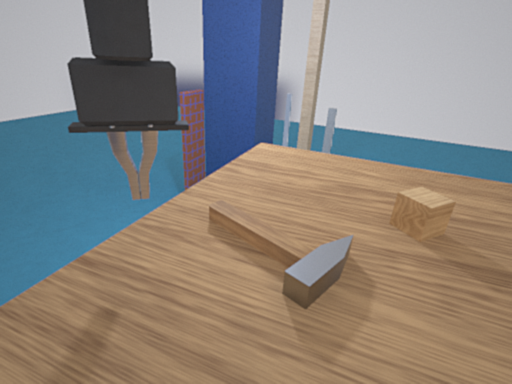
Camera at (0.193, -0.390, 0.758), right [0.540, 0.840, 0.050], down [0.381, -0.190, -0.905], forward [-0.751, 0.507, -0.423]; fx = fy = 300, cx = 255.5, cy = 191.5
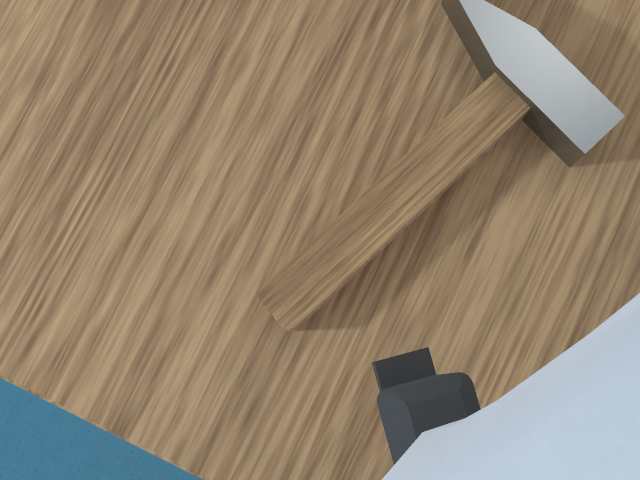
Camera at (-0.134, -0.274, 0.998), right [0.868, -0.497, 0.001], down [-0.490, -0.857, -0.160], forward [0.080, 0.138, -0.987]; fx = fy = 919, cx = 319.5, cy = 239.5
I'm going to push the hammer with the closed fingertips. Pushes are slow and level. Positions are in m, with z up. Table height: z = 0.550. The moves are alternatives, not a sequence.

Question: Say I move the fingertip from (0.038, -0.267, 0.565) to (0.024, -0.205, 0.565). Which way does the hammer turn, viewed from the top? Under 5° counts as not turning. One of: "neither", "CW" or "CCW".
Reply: neither

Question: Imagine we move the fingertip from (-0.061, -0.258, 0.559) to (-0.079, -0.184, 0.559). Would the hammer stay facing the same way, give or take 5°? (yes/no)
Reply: no

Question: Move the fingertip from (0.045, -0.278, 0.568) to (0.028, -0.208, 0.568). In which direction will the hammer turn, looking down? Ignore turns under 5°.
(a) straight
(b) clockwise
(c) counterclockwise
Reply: a

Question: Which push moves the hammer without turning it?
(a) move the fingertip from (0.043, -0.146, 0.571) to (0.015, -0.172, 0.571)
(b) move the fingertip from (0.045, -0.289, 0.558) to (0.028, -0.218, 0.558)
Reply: (b)
